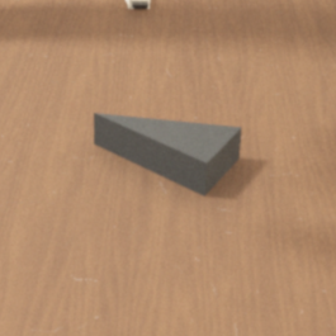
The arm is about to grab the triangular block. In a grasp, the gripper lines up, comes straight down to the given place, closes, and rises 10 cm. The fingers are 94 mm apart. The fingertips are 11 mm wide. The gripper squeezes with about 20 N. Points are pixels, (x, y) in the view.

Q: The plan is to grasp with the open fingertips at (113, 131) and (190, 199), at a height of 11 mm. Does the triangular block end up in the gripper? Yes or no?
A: No
